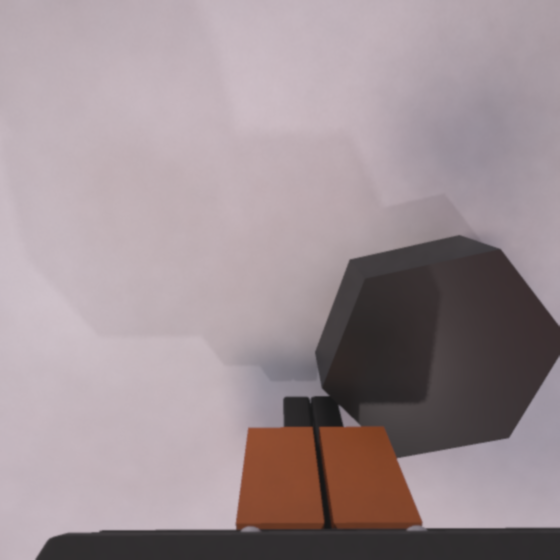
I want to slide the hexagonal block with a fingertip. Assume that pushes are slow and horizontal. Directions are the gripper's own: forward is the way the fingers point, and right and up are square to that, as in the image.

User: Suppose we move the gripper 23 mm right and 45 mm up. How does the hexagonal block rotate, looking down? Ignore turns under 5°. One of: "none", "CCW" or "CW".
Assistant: CW

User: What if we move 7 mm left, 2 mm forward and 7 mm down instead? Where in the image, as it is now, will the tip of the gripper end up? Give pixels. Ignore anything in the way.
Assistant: (290, 421)

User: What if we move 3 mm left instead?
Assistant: (302, 409)

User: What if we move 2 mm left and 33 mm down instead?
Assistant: (304, 476)

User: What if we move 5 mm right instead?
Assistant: (323, 409)

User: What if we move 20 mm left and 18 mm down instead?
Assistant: (259, 447)
